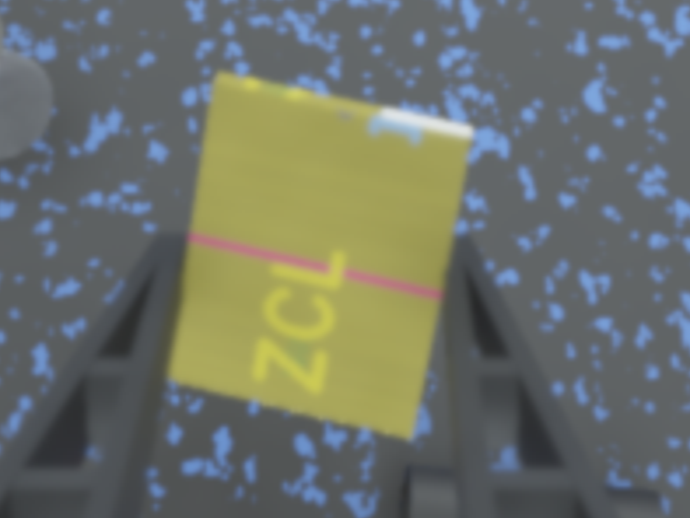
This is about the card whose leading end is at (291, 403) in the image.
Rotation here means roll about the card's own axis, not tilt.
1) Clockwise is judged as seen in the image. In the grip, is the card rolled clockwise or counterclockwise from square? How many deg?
clockwise, 8°
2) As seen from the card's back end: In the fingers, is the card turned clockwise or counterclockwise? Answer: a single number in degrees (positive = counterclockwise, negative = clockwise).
-8
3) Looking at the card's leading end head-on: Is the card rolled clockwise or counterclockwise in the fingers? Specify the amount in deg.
counterclockwise, 8°
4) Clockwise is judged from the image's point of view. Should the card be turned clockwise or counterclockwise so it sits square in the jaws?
counterclockwise
